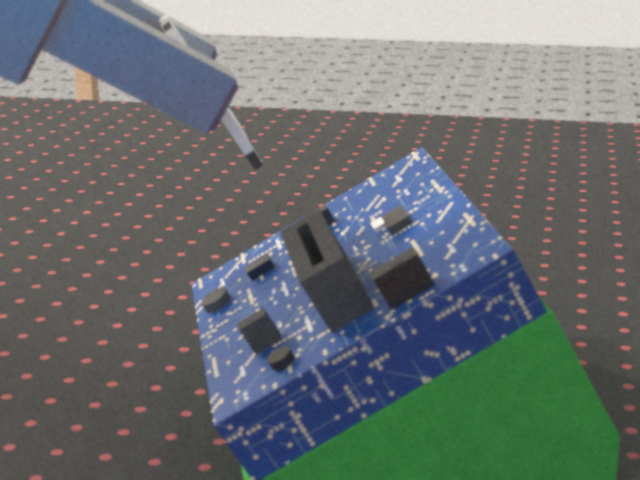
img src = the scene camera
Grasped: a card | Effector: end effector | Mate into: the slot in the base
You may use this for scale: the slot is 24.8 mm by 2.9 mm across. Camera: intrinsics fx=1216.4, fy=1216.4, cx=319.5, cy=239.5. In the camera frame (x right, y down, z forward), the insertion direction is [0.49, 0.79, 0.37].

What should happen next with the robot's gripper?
Twist the card 2 degrees clockwise, as seen from its back end. Then push it straight in.
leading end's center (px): (251, 152)
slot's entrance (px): (309, 243)
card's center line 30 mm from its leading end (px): (172, 34)
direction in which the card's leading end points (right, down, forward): [0.51, 0.77, 0.38]
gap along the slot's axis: 25 mm
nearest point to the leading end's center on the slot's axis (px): (252, 151)
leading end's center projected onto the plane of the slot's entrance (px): (308, 244)
